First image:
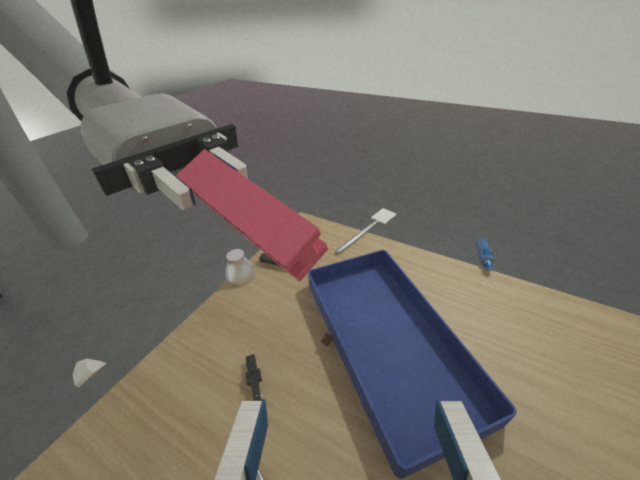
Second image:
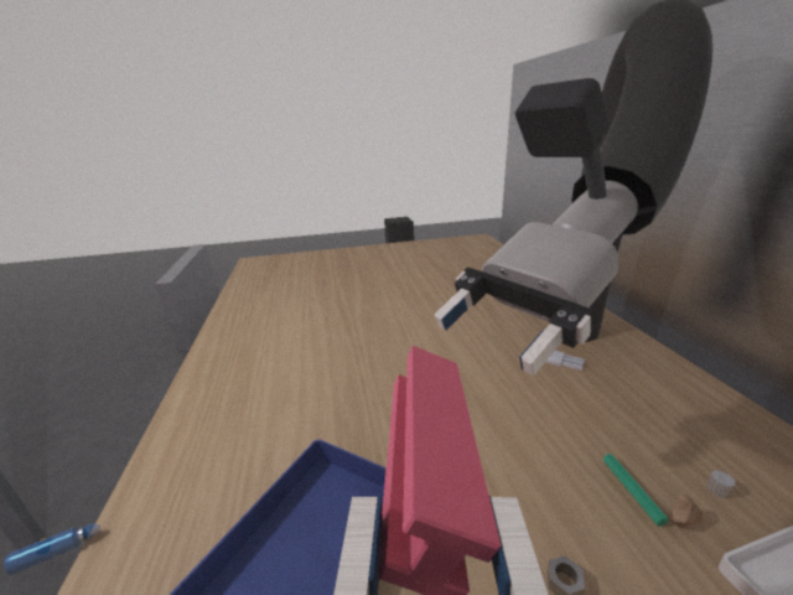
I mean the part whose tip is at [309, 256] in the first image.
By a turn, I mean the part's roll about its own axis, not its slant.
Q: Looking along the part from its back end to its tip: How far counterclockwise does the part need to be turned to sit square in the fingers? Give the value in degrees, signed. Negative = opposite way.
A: 25

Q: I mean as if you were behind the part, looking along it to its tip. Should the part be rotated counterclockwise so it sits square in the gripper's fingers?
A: Yes

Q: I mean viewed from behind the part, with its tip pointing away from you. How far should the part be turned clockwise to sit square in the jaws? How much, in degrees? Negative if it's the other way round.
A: -25
